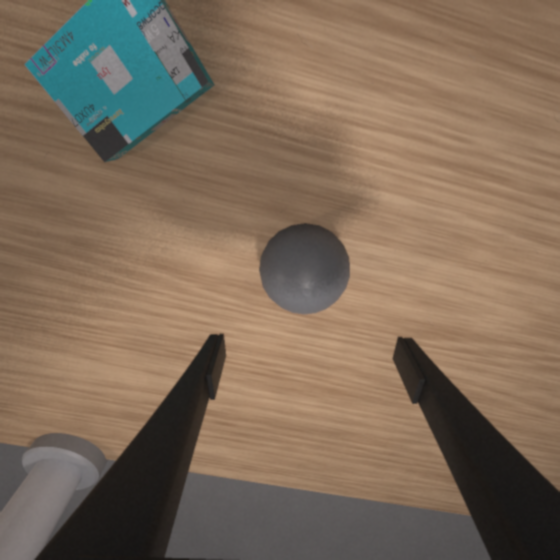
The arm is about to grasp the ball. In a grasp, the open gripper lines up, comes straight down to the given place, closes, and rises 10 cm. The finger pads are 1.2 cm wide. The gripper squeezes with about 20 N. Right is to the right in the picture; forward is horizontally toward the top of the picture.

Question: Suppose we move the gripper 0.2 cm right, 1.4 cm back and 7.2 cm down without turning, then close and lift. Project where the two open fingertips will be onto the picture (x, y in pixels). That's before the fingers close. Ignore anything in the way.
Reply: (251, 284) and (356, 285)

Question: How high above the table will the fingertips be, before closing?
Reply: 5.5 cm

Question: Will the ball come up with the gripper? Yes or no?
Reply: No
